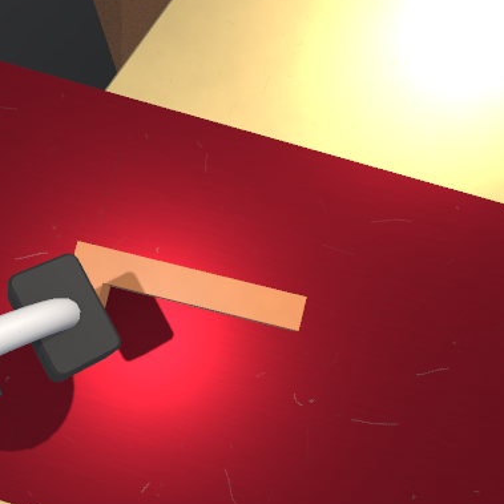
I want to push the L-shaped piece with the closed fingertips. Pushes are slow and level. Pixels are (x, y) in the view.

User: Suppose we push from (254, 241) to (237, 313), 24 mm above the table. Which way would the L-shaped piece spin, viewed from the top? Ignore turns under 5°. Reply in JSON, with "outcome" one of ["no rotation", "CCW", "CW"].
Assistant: {"outcome": "CW"}
